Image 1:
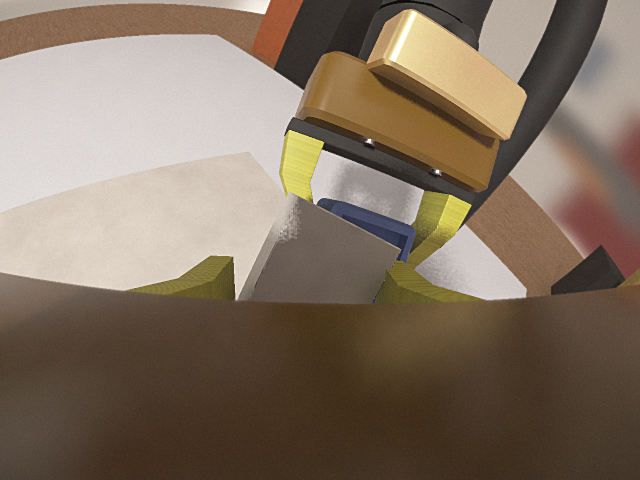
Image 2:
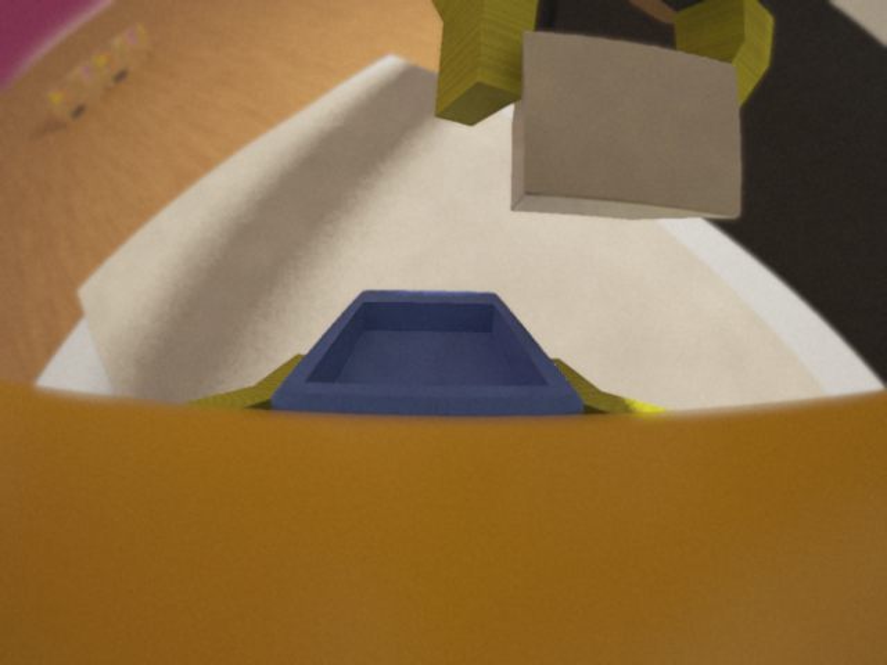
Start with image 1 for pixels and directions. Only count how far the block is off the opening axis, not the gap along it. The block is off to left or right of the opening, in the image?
Left
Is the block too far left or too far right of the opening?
left
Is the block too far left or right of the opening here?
left
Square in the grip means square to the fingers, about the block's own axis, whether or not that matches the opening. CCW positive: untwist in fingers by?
+25.5°
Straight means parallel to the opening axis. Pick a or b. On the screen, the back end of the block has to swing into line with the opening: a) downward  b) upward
b
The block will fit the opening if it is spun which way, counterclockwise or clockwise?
counterclockwise
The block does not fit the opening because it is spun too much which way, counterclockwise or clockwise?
clockwise
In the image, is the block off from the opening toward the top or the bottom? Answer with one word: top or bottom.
top
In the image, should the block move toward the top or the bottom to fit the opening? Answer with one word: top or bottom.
bottom
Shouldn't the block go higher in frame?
No
